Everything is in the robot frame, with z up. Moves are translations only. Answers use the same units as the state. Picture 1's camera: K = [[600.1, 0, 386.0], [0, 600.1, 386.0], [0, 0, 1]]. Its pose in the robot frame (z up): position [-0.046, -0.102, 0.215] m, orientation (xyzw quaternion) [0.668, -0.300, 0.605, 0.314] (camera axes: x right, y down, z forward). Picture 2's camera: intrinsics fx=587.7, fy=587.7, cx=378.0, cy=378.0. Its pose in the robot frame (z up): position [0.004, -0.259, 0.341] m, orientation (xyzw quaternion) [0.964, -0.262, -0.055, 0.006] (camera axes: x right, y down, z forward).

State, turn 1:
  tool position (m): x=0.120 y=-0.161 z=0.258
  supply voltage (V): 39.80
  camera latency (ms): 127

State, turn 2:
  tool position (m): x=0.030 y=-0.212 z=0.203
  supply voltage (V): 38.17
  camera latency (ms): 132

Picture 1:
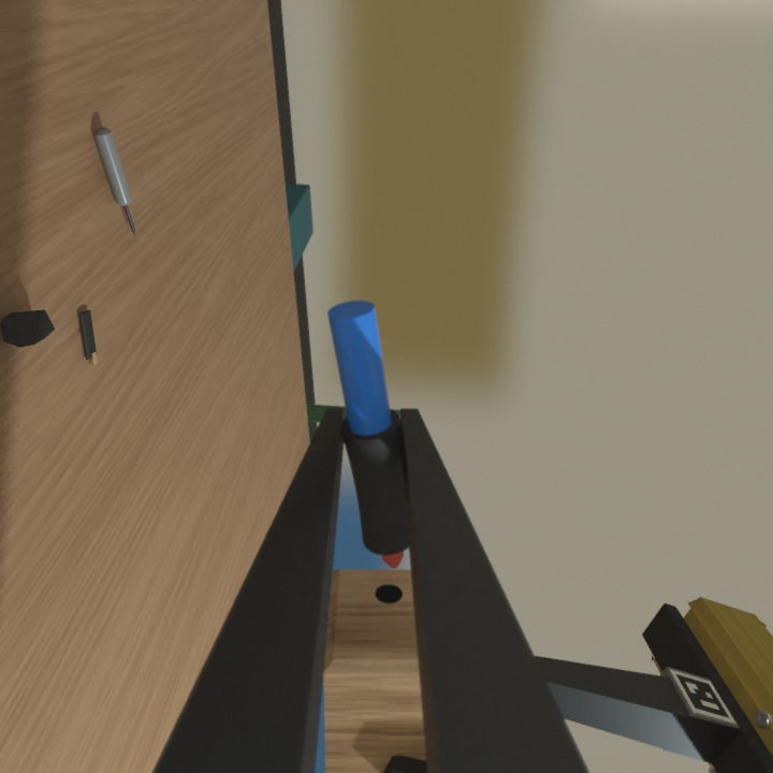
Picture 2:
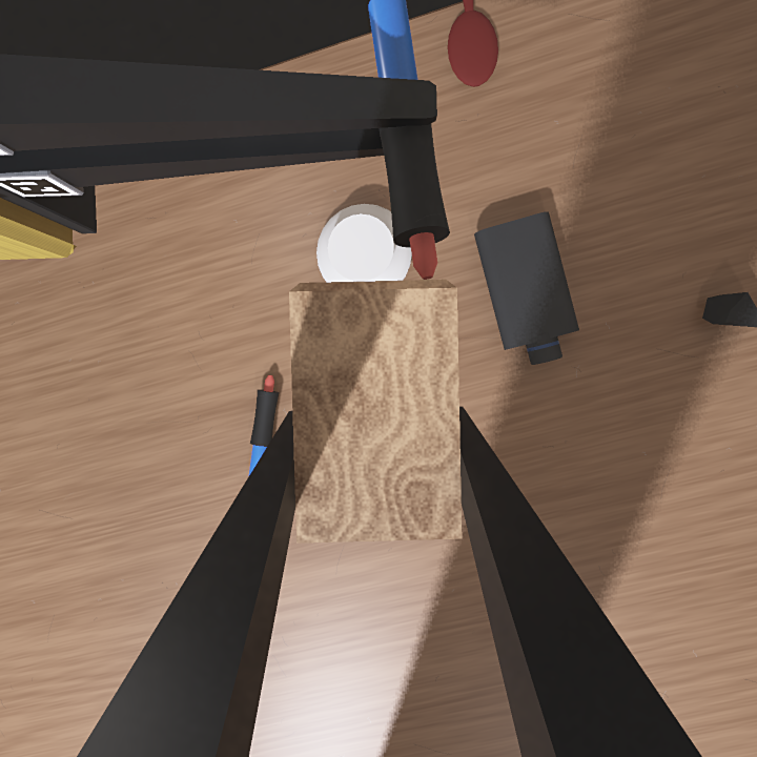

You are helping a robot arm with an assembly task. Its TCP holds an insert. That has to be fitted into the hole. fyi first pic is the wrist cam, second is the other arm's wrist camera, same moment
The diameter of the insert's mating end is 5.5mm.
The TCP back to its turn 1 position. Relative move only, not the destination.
x=0.090 y=0.051 z=0.055
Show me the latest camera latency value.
132 ms
